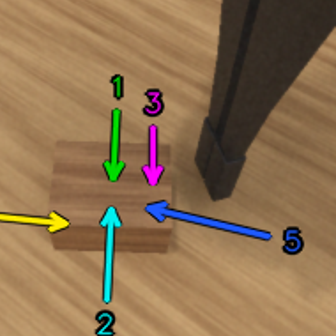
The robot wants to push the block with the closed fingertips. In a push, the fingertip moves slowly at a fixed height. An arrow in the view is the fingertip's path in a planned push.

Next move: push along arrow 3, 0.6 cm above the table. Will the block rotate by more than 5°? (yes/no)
yes
